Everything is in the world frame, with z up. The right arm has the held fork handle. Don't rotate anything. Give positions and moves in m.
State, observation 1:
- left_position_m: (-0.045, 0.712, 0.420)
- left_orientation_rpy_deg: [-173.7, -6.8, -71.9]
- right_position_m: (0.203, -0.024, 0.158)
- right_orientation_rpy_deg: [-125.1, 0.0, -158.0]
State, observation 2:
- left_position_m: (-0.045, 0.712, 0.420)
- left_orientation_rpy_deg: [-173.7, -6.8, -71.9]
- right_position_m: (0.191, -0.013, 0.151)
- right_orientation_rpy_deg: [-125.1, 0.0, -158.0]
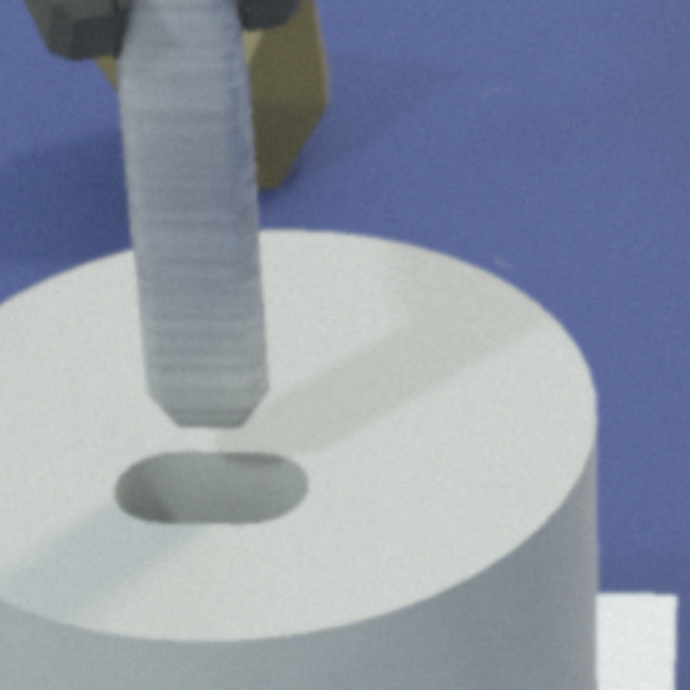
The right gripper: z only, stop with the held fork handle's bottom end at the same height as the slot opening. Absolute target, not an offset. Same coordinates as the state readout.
(0.191, -0.013, 0.144)

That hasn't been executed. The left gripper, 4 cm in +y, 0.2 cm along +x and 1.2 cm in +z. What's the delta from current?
(0.002, 0.040, 0.012)

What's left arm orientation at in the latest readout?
[-173.7, -6.8, -71.9]

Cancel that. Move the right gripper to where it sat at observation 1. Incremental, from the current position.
(0.012, -0.011, 0.007)
